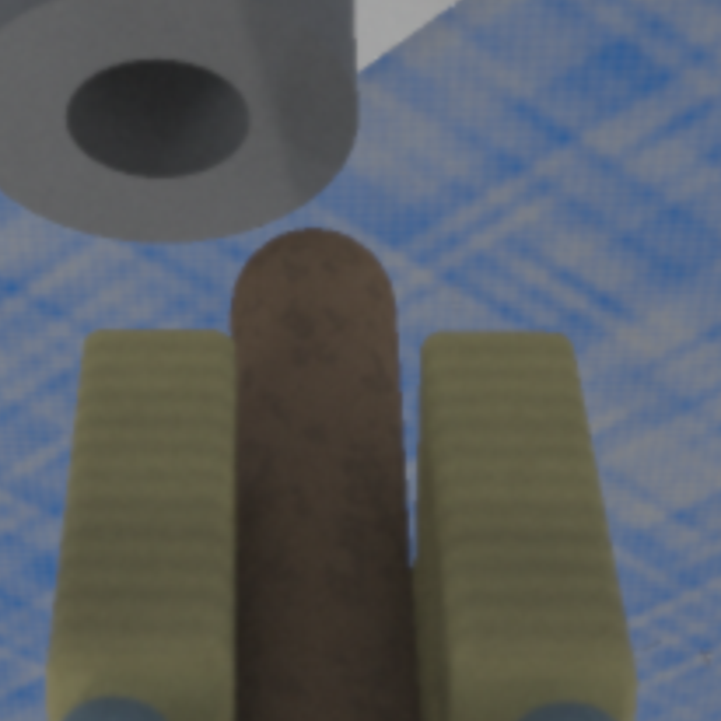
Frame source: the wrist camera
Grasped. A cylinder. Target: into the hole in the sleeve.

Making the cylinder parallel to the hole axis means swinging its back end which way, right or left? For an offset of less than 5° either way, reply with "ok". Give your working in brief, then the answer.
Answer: Leading end at [311, 245]
20 mm back along its center line: [323, 602]
If it were straight, that would be at [317, 599]
The difference has a component of 6.2 px right
At about 22.34 px/mm, that's 6.2 / 22.34 = 0.3 mm
Its back end leans asin(0.3 / 20) = 1° that way, so its leading end points left
Answer: ok
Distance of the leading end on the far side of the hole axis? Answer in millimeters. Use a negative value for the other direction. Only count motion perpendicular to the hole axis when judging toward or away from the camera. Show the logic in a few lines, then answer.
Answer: Leading end at [311, 245], hole at [157, 120]
Gap along the axis ≈ 3.5 mm
Pushed straight in, it lands at [310, 191]
Its miss has a component of 70.5 px away from the camera
Scale that way ≈ 12.82 px/mm
Offset = 70.5 / 12.82 = 5.5 mm
Answer: +5.5
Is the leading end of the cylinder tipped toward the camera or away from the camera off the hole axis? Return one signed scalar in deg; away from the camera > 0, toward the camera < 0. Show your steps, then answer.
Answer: If it were straight, the cylinder would be seen about 52° from end-on
It's seen about 53° from end-on
Its back end leans 53 - 52 = 1° away from the camera, so its leading end points toward the camera
Answer: -1
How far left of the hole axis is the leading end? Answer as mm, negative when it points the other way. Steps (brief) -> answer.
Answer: Leading end at [311, 245], hole at [157, 120]
Gap along the axis ≈ 3.5 mm
Pushed straight in, it lands at [310, 191]
Its miss has a component of 152.6 px right
Scale that way ≈ 20.06 px/mm
Offset = 152.6 / 20.06 = 7.6 mm
Answer: -7.6
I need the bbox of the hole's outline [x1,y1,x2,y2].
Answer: [65, 58, 249, 178]
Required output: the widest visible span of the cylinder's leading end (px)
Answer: 74 px
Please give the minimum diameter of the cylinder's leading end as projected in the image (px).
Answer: 45 px
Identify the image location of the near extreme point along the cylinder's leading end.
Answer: [311, 223]
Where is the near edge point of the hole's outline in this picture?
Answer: [156, 58]
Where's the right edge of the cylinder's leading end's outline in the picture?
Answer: [348, 245]
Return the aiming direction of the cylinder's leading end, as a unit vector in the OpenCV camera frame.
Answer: [0.01, -0.74, 0.67]
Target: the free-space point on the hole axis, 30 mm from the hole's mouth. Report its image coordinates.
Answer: [140, 666]
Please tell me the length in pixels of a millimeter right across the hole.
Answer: 20.3
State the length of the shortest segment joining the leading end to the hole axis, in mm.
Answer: 9.4 mm
